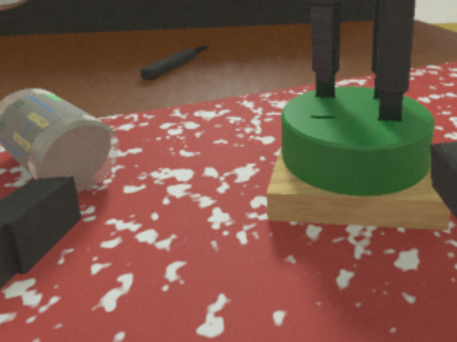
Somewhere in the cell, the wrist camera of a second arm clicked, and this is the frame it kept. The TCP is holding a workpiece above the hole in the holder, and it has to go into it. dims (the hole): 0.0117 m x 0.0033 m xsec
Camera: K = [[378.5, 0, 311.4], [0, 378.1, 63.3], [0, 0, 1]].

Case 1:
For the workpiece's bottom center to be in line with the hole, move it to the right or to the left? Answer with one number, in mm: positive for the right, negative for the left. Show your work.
Bottom at [323, 81], hole at [322, 117]
Gap along the axis ≈ 18.5 mm
Pushed straight in, it lands at [323, 118]
Its miss has a component of 0.4 px to the right
Scale that way ≈ 2.1 px/mm
Offset = 0.4 / 2.1 = 0.2 mm
Answer: -0.2
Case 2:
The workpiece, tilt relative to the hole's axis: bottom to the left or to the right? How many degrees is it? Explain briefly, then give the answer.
Bottom at [323, 81]
30 mm back along its center line: [322, 16]
If it were straight, that would be at [324, 16]
The difference has a component of 2.4 px to the left
At about 2.28 px/mm, that's 2.4 / 2.28 = 1.1 mm
Its top leans asin(1.1 / 30) = 2° that way, so its bottom points to the right
Answer: Right, 2°
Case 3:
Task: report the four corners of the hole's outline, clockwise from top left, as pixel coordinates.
[310, 115], [335, 116], [335, 119], [310, 118]
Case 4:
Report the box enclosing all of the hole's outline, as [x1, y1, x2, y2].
[310, 115, 335, 119]
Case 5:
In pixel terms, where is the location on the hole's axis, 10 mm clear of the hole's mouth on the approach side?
[323, 97]
